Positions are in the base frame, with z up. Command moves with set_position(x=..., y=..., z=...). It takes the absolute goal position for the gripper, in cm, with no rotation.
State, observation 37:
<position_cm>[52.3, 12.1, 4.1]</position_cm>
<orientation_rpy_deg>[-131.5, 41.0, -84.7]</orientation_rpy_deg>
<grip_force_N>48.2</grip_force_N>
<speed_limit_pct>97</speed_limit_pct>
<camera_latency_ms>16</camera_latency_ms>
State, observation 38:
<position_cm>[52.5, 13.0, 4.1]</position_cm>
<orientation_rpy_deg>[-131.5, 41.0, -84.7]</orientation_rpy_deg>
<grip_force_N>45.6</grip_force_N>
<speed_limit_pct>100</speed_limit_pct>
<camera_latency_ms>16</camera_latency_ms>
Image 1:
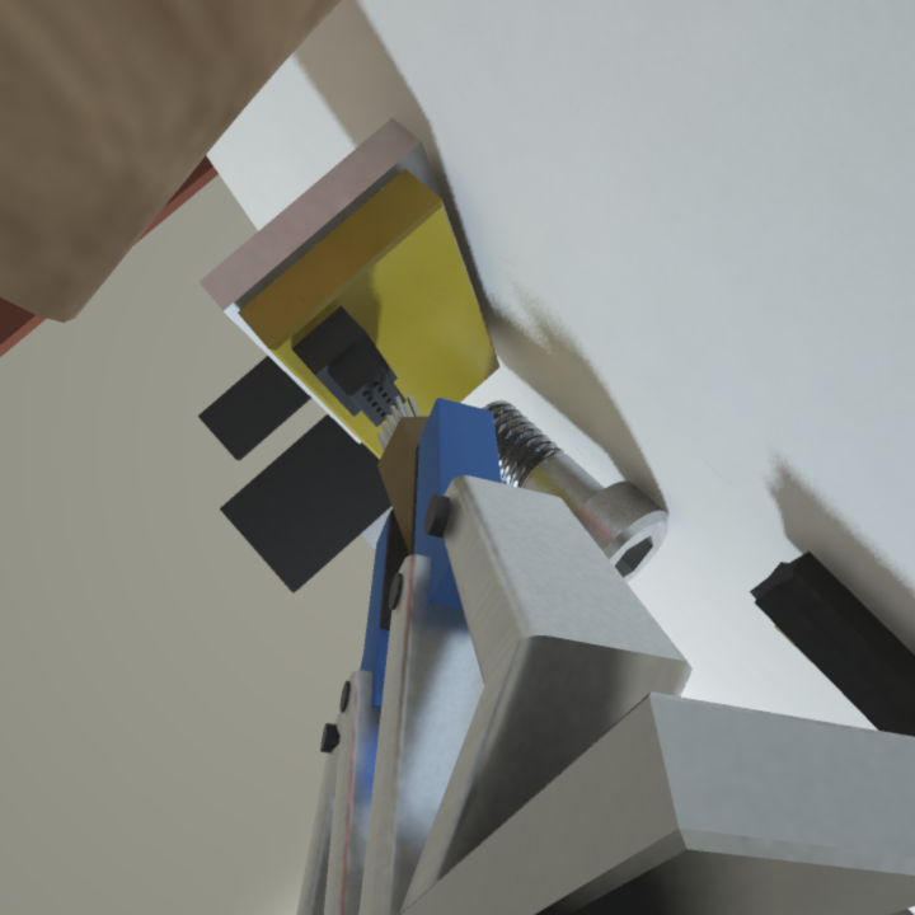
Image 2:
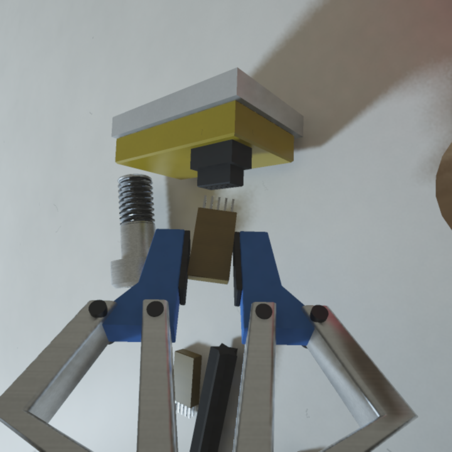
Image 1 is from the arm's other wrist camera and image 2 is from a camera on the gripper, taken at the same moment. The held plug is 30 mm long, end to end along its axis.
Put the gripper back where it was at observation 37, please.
set_position(x=52.3, y=12.1, z=4.1)
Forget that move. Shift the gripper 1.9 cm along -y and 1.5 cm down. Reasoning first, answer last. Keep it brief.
Now at [52.5, 13.0, 4.1]
Move by [0.0, -1.9, -1.5]
x: 52.5 + 0.0 = 52.5
y: 13.0 - 1.9 = 11.1
z: 4.1 - 1.5 = 2.6
So: set_position(x=52.5, y=11.1, z=2.6)
